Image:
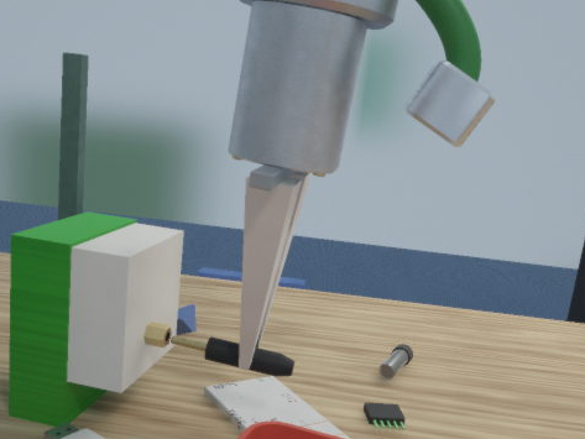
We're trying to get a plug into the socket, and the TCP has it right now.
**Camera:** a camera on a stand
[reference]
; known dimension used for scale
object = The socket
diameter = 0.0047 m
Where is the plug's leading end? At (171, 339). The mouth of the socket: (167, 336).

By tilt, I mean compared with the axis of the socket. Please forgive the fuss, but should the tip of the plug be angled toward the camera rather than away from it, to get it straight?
No
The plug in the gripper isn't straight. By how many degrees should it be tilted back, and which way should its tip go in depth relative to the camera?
5°, tip away from the camera
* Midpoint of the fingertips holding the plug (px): (247, 362)
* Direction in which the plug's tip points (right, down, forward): [-0.97, -0.21, 0.11]
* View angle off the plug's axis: 76°
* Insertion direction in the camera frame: [-0.97, -0.15, 0.20]
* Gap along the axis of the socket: 0.2 cm
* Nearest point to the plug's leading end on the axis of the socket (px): (171, 337)
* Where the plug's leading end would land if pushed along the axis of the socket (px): (167, 338)
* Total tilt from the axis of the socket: 6°
